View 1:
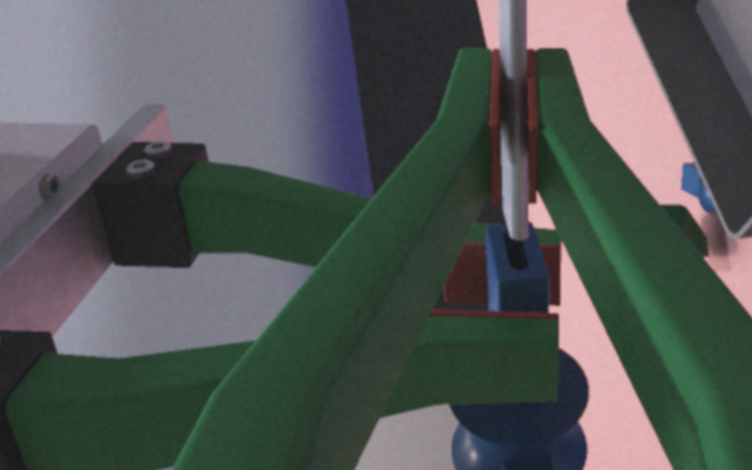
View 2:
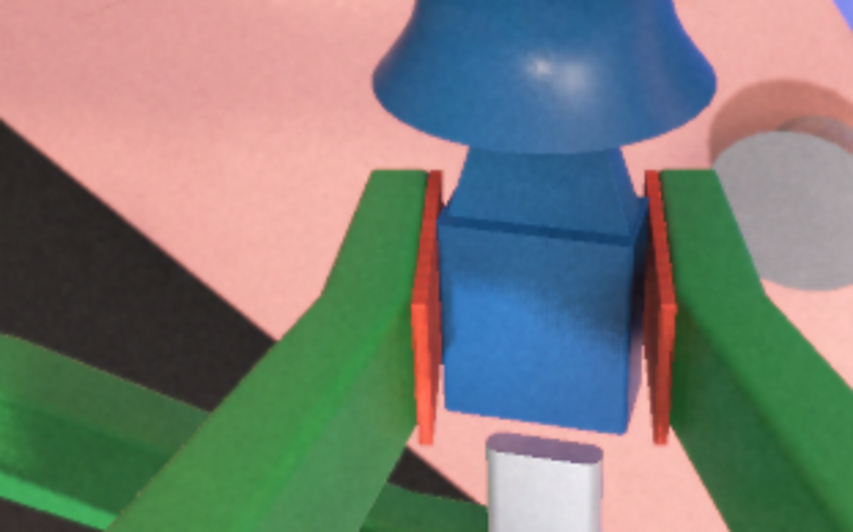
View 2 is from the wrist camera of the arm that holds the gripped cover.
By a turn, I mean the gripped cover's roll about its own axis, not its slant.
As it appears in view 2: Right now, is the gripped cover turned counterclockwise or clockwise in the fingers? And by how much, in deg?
Clockwise, 13°
